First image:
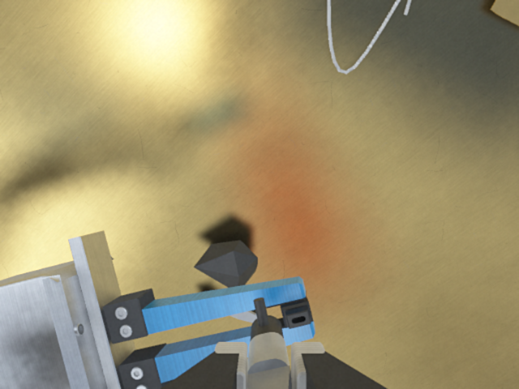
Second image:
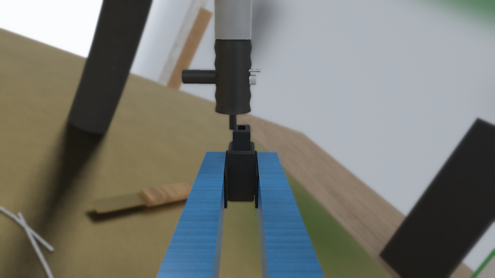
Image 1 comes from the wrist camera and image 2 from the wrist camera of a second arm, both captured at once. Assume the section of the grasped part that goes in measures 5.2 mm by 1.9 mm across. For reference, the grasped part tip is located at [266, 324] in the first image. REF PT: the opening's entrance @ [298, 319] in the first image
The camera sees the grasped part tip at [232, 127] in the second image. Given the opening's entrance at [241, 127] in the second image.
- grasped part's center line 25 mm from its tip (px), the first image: [267, 348]
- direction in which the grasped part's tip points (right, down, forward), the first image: [0.00, -0.01, 1.00]
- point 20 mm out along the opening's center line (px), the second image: [242, 64]
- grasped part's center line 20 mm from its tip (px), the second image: [233, 56]
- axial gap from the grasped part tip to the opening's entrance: 3.3 mm
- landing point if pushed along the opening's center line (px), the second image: [232, 138]
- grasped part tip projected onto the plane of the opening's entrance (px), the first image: [266, 321]
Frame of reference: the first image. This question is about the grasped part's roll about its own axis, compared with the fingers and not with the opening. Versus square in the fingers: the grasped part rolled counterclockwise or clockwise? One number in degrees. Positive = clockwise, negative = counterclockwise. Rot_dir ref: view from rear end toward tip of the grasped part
-12.3
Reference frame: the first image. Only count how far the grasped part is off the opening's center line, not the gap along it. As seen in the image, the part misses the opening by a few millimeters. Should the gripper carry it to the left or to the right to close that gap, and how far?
To the right, 12.8 mm
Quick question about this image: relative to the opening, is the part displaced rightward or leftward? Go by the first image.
It's displaced leftward.
